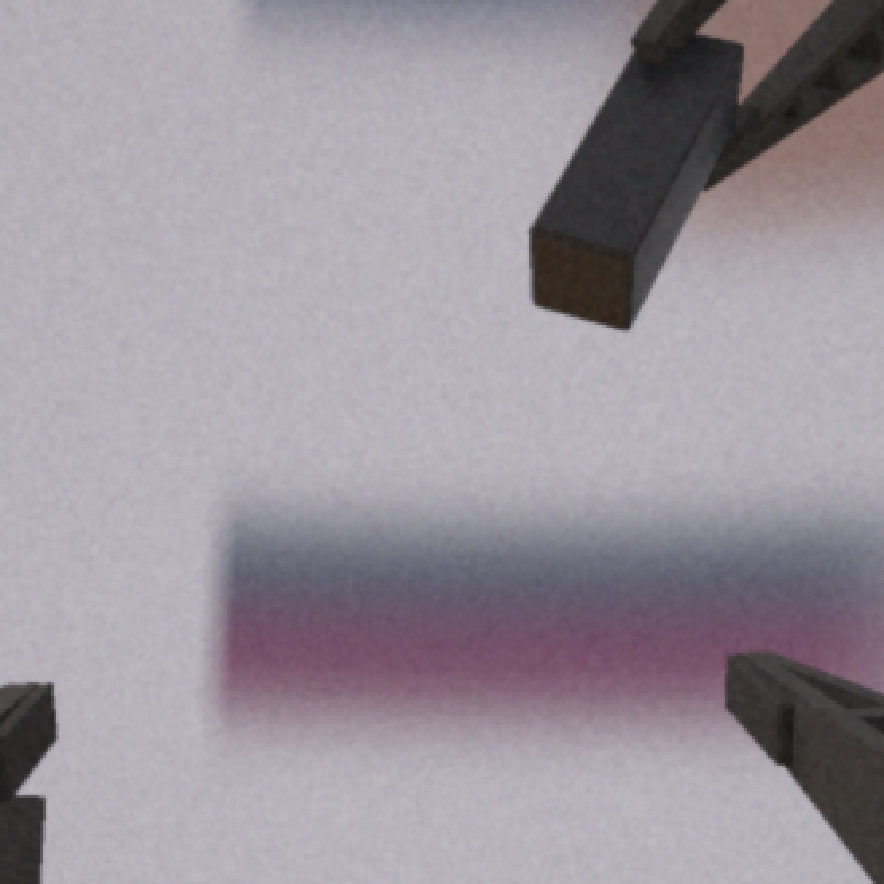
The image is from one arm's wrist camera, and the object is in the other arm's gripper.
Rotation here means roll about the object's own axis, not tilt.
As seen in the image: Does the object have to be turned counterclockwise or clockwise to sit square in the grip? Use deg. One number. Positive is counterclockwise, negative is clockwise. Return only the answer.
22

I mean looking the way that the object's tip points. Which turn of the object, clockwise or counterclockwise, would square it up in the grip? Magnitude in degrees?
clockwise, 22°

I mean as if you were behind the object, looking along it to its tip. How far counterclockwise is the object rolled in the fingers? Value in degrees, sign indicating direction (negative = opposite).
22
